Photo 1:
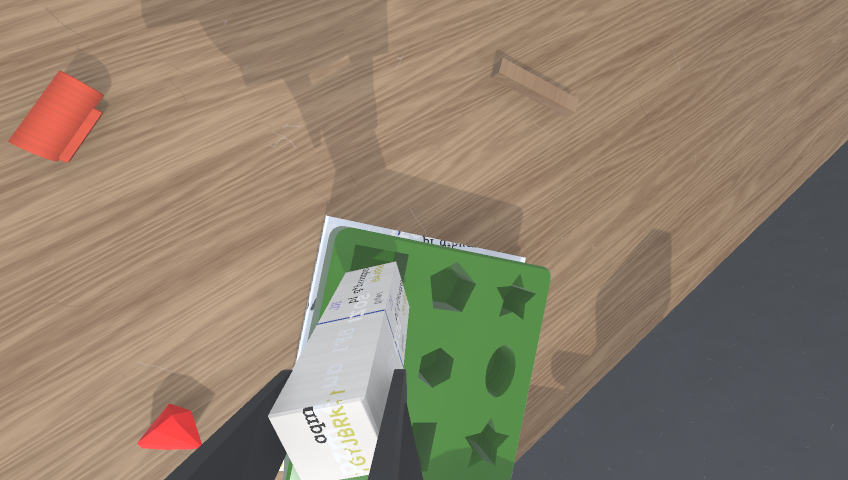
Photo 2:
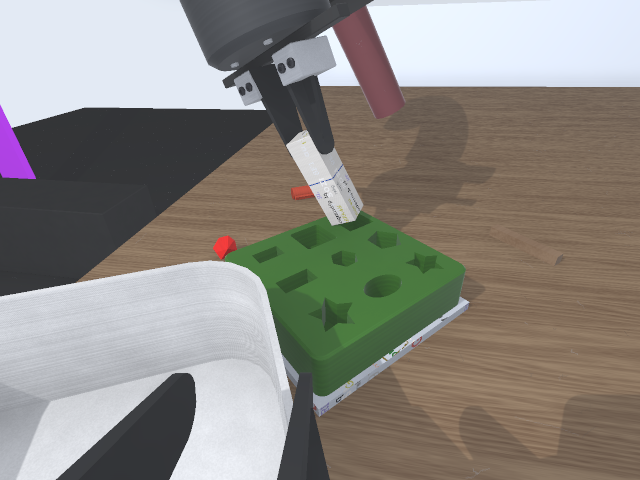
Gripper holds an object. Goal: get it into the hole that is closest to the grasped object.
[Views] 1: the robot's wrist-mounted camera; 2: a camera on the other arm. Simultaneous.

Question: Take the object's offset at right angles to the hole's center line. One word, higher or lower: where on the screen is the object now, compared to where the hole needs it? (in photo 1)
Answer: lower
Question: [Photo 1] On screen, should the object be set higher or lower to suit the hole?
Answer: higher
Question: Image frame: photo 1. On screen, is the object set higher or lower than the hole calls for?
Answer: lower
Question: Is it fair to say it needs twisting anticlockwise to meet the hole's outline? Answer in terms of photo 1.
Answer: No
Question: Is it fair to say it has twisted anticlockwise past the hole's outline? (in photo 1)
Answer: Yes
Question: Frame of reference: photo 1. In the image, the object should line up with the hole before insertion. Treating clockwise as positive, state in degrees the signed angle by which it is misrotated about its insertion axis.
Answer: -29°
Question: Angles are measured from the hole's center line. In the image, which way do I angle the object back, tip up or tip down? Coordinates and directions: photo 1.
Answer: Tip down
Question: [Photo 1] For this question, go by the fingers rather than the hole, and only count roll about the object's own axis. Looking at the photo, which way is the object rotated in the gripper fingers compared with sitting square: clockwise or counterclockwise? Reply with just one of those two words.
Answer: counterclockwise
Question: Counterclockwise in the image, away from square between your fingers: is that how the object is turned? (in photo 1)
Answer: Yes
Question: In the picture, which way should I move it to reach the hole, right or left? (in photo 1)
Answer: right
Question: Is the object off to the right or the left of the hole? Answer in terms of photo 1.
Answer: It's off to the left.
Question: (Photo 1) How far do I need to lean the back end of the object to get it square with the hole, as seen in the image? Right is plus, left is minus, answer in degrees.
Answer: 21°
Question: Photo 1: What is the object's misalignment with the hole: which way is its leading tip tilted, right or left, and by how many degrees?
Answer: Right, 21 degrees
